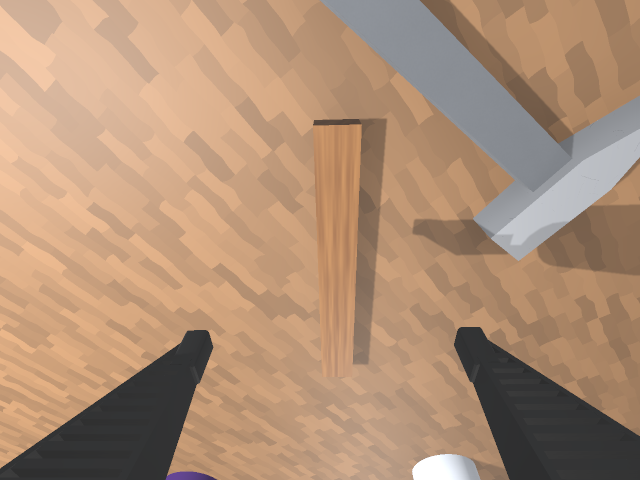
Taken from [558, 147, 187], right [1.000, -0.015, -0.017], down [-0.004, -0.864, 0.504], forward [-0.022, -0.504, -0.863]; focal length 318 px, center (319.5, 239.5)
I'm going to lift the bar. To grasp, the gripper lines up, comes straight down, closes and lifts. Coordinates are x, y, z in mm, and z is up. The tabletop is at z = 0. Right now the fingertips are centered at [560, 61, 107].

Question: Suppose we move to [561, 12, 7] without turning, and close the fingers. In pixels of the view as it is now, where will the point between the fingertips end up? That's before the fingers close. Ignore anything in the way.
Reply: [331, 277]

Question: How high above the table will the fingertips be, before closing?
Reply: 7 mm

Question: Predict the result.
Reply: It's held firmly, and lifts cleanly.

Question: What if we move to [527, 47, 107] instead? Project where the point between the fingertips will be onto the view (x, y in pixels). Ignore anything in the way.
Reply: [245, 363]

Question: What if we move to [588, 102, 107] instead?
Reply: [430, 234]

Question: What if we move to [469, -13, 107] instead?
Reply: [141, 446]

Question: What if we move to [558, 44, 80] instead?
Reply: [328, 317]
